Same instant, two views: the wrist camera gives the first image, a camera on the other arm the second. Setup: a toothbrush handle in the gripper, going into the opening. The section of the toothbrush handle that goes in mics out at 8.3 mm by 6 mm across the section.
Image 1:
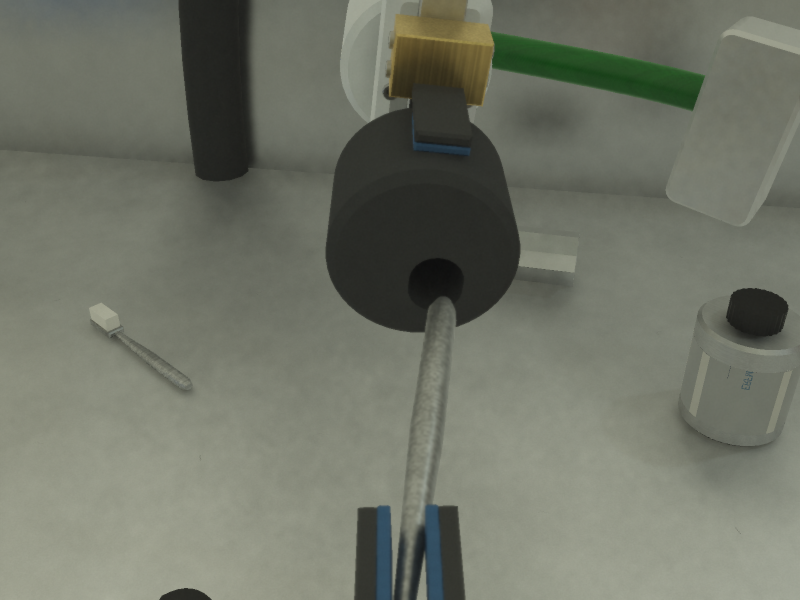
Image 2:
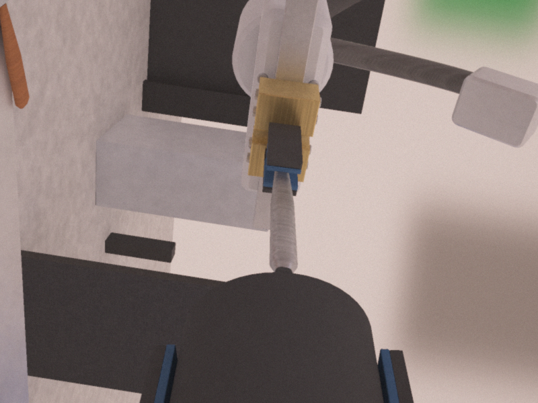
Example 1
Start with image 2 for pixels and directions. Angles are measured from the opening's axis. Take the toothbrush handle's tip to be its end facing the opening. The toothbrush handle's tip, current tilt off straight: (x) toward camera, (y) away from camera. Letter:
x
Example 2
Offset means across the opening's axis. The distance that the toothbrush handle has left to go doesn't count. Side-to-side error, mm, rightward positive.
8 mm
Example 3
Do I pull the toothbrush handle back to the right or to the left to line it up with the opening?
left
